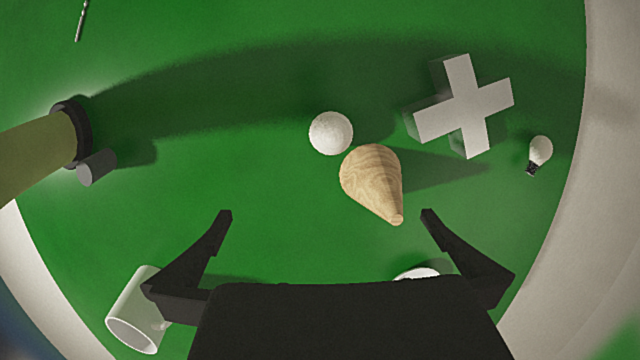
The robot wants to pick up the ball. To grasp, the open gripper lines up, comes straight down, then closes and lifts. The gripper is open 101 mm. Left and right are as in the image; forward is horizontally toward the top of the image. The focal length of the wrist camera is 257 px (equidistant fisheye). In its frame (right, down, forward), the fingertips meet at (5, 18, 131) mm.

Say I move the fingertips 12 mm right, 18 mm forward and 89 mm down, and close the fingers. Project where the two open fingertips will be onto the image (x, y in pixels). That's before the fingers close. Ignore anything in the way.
(273, 139) and (395, 140)

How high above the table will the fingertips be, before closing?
35 mm

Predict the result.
It slips out of the fingers as they lift.

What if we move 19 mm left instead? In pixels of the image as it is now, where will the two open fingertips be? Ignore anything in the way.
(200, 214) and (388, 215)

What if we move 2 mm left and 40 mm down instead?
(245, 184) and (396, 184)
